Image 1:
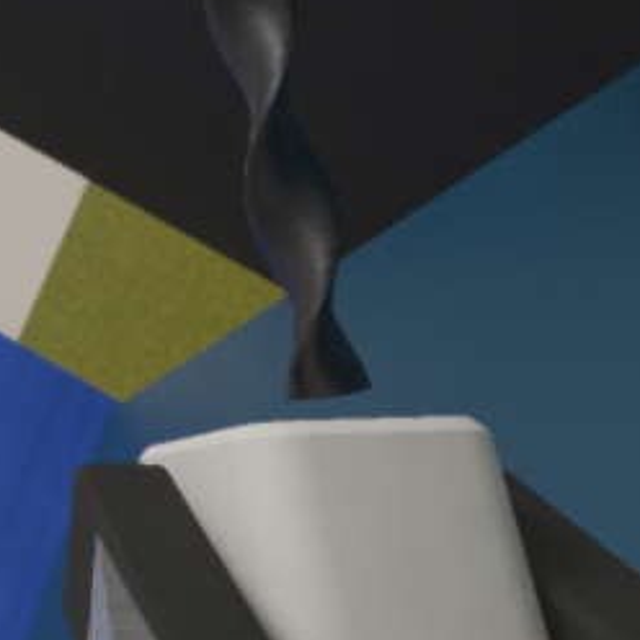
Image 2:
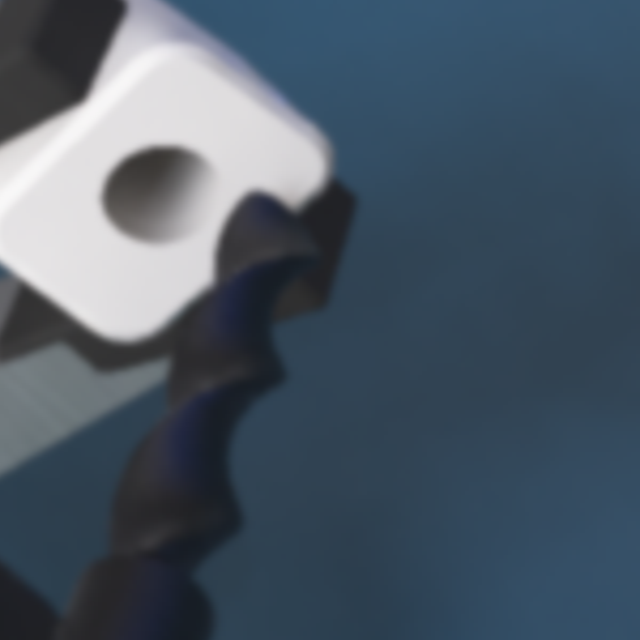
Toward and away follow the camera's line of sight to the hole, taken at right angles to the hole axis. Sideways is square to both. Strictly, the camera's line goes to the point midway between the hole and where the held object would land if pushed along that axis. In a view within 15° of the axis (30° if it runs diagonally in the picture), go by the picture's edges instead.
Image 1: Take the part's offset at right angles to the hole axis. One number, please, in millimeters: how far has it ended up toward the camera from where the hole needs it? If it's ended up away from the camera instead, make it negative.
-6 mm
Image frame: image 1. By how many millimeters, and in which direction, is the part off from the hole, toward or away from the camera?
6 mm away from the camera
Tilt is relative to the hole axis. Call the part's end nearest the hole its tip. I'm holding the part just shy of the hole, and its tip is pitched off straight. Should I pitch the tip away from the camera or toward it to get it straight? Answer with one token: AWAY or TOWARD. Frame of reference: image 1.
TOWARD
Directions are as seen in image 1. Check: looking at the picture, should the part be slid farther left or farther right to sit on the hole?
Farther left
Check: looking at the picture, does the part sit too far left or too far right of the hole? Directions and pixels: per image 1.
Too far right
